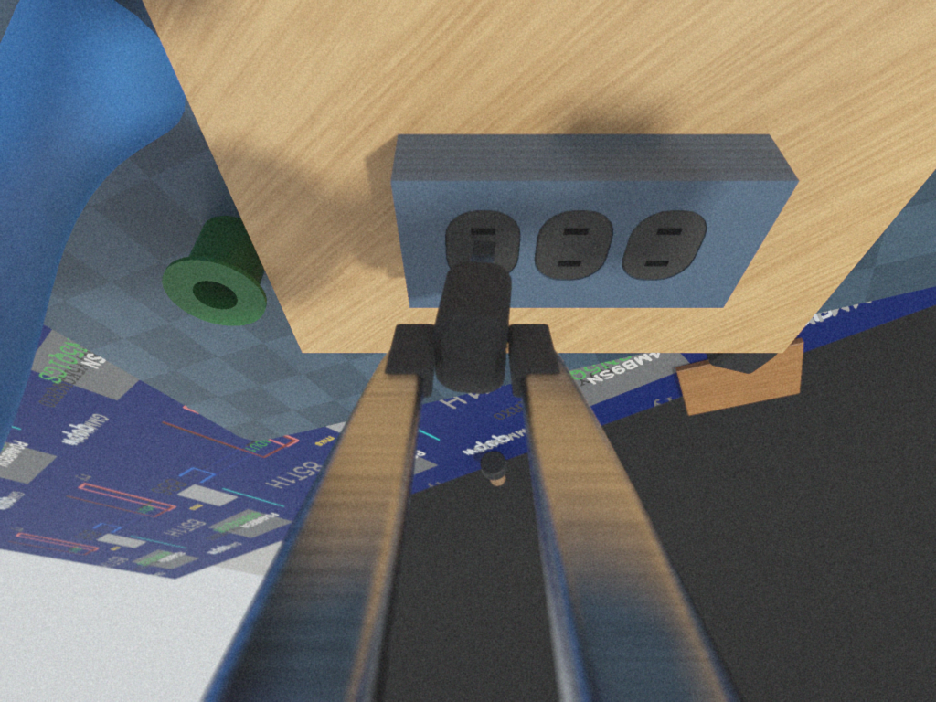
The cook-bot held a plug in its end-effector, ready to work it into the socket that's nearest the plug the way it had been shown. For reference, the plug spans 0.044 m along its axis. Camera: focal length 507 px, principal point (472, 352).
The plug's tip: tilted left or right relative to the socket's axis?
right

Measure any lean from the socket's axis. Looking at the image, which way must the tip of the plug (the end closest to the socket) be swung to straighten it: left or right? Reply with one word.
left

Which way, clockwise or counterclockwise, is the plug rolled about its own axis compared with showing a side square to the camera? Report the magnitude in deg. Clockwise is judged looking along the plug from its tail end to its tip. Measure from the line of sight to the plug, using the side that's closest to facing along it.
counterclockwise, 6 degrees

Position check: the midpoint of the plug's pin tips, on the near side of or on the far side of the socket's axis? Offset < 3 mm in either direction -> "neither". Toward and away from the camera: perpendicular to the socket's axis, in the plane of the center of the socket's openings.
neither

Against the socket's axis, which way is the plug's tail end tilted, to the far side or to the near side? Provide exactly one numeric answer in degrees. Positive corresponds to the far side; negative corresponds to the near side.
-11
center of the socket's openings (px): (482, 247)
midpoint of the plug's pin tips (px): (484, 261)
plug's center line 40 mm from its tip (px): (470, 352)
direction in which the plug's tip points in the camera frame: [0.10, -0.68, 0.73]
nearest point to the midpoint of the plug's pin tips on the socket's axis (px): (482, 260)
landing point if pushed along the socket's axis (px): (484, 249)
